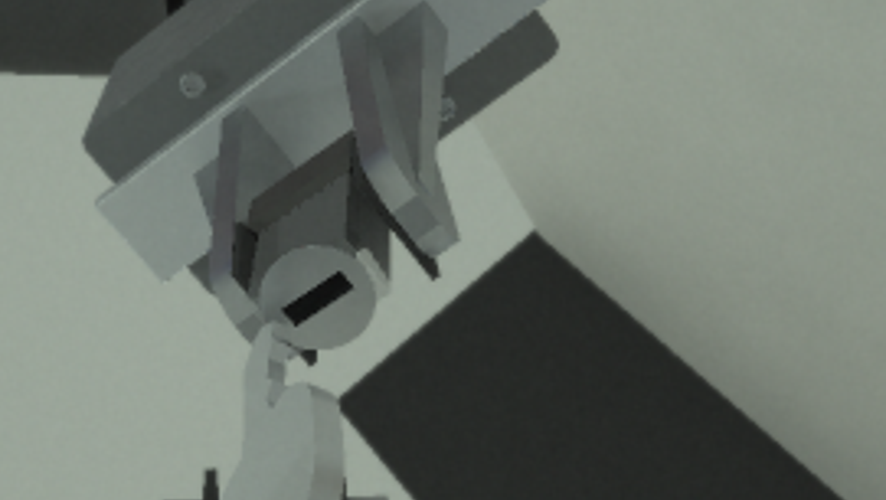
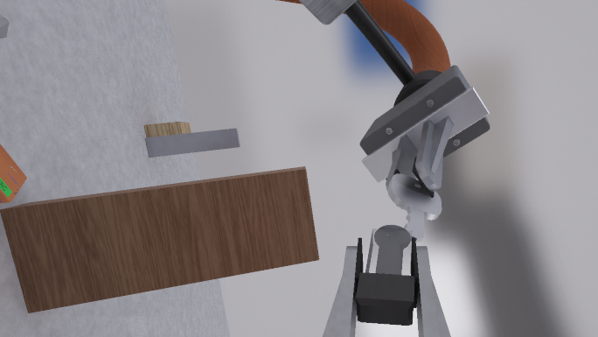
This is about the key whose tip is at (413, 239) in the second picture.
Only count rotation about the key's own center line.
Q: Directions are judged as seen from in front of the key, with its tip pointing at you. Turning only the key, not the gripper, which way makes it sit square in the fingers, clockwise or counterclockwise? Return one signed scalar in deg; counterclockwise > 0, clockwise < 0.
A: -27.4
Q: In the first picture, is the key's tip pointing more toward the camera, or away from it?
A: away
